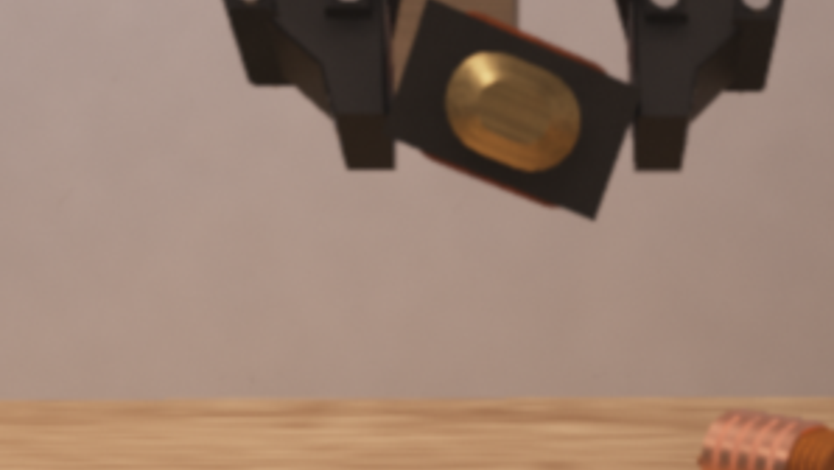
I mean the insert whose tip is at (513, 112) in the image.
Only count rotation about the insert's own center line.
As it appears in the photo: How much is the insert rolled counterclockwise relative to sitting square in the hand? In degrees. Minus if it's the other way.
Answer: -21.9
